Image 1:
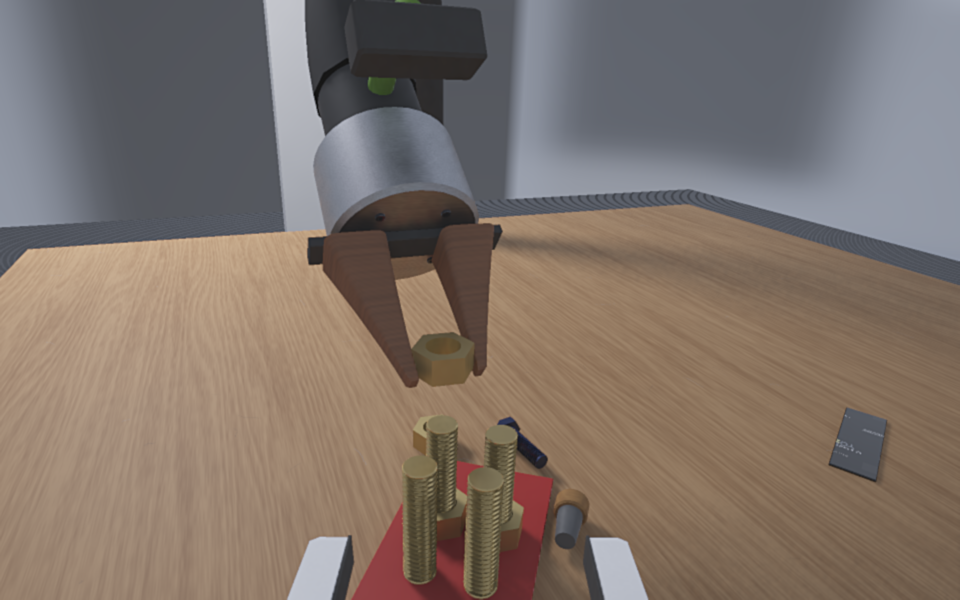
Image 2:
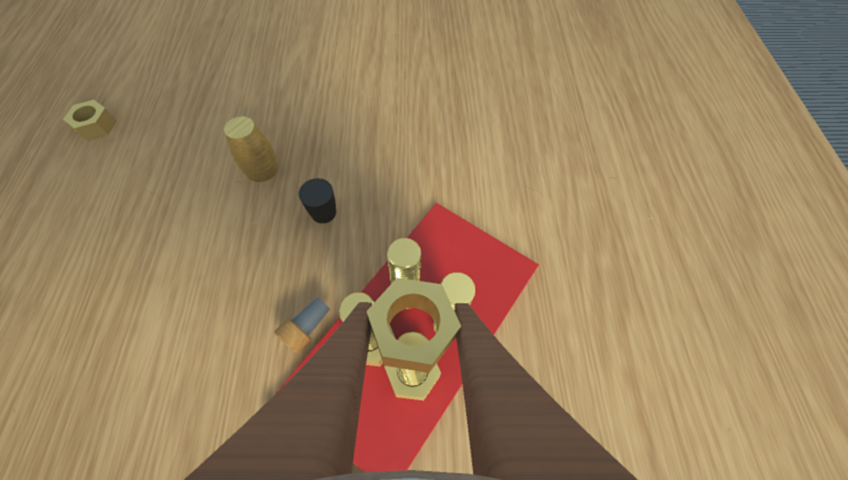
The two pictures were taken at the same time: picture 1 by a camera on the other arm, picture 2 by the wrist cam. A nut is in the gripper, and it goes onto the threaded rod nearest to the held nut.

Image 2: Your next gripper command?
It's lined up and straight, so push it straight on.
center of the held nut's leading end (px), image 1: (443, 371)
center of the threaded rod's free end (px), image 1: (442, 423)
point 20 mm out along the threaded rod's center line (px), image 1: (442, 387)
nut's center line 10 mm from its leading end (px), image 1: (443, 352)
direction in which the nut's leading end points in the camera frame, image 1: [-0.03, 0.91, 0.40]
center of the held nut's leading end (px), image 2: (412, 331)
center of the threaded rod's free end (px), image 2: (412, 350)
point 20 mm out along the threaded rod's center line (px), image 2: (412, 338)
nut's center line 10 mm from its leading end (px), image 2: (413, 322)
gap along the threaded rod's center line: 29.2 mm
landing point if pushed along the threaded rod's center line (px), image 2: (412, 349)
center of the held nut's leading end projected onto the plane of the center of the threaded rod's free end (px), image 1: (442, 423)
